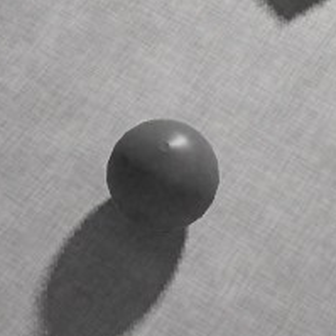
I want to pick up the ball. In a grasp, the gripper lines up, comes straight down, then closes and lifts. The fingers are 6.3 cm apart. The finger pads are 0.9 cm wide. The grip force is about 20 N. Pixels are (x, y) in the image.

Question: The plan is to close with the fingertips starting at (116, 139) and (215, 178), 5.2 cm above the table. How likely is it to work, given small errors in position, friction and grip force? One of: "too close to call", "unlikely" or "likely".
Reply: too close to call
